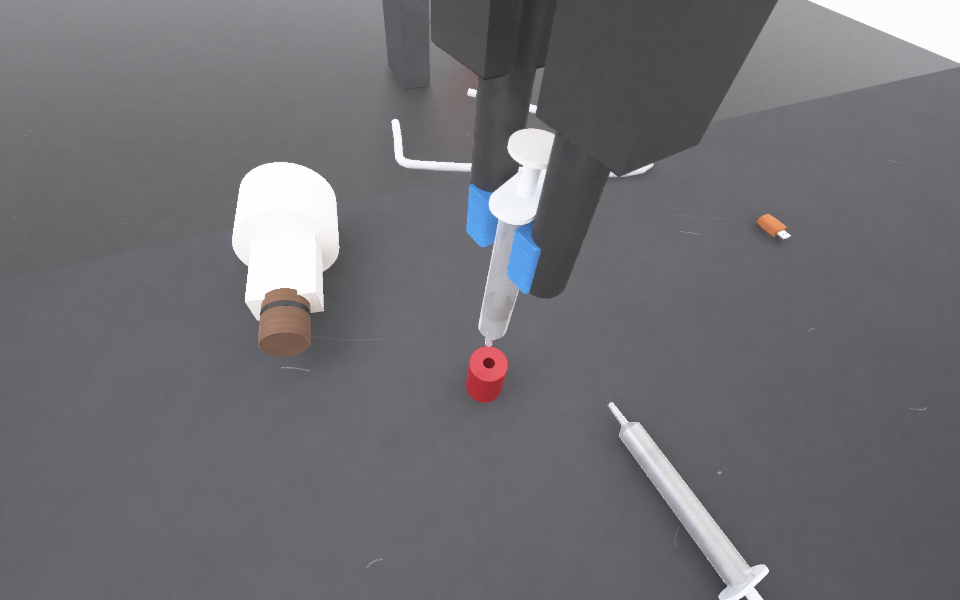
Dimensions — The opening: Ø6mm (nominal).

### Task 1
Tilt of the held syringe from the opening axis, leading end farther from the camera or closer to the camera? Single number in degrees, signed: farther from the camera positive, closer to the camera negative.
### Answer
1
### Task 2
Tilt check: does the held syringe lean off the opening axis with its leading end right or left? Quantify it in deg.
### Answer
Left, 1°
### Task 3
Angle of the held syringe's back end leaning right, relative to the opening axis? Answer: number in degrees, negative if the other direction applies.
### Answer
1
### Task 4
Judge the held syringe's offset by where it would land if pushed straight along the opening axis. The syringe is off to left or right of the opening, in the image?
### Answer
Left
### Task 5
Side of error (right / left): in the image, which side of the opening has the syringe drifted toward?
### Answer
Left
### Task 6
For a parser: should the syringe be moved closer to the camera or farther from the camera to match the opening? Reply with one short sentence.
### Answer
It should be moved closer to the camera.
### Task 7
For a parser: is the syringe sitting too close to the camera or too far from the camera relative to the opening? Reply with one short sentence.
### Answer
It is too far from the camera.
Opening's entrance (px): (488, 363)
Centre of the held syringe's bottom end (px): (488, 343)
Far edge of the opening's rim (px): (490, 357)
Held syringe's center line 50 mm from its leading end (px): (505, 276)
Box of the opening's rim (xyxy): [482, 357, 494, 368]
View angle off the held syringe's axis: 30°
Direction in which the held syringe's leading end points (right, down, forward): [-0.10, 0.57, 0.81]
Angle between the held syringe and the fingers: 3°
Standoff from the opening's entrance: 15.2 mm
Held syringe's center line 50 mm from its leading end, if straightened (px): (503, 273)
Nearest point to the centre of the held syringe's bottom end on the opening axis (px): (492, 347)
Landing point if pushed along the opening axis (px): (485, 359)
